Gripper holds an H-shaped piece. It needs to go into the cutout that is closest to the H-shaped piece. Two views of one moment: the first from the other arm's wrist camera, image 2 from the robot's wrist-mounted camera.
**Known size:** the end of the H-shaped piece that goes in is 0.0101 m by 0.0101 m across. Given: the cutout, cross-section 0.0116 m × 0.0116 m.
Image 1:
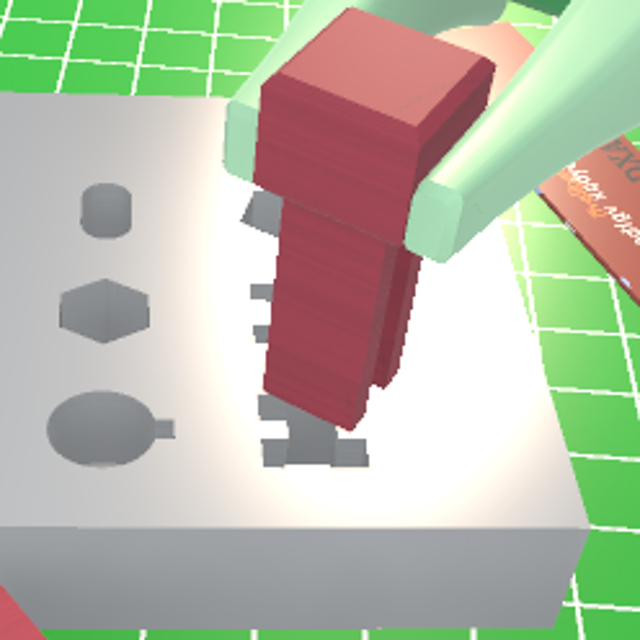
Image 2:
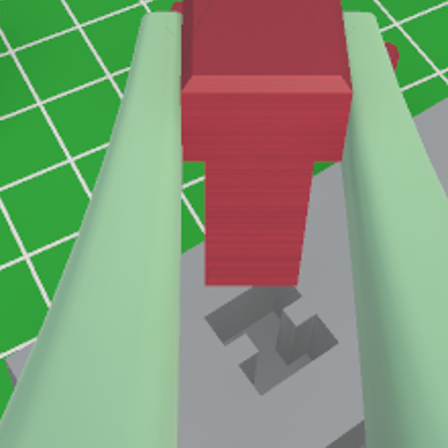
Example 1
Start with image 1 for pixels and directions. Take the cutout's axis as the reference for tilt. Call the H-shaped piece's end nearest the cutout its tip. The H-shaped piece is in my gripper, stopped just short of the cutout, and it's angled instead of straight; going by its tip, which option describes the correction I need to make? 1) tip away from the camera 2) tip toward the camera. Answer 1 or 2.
2
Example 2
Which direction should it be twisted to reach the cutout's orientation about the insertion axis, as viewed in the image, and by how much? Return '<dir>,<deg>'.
counterclockwise,34
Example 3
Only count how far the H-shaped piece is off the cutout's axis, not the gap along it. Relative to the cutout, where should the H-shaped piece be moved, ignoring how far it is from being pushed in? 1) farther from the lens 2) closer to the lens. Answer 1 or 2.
1
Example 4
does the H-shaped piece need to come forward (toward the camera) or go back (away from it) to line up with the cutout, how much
back, 5 mm
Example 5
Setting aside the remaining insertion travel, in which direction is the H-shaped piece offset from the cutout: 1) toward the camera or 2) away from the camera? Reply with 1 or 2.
1
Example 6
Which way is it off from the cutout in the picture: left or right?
Right
